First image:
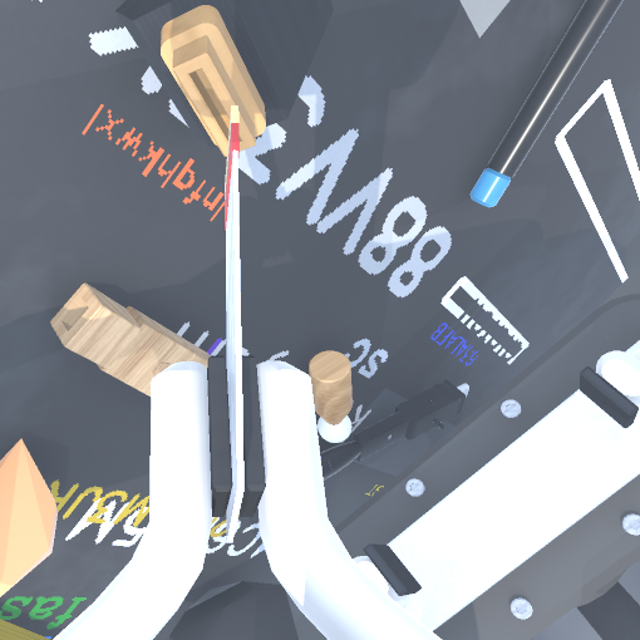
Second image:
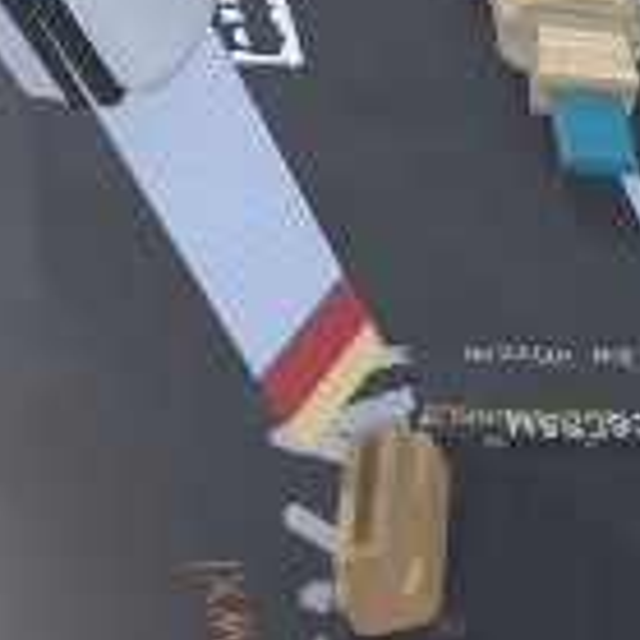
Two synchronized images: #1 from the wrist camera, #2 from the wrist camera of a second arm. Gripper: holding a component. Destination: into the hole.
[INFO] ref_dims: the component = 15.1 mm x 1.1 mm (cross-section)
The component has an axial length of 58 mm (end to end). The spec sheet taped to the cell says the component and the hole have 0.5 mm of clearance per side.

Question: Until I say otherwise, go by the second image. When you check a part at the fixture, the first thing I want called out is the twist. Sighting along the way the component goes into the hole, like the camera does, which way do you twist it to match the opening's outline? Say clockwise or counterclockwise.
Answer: counterclockwise
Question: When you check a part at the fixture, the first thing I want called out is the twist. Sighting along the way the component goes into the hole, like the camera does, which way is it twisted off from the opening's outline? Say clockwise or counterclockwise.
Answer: clockwise
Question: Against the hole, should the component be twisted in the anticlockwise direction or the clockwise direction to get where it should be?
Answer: anticlockwise
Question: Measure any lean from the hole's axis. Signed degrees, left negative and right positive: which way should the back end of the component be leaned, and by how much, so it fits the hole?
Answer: -2°
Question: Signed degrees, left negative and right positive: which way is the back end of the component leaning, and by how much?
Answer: +2°
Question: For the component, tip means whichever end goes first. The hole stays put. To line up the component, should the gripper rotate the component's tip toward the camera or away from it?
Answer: Rotate the tip 3° away from the camera.
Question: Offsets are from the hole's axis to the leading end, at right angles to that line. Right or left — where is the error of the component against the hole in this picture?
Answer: Right
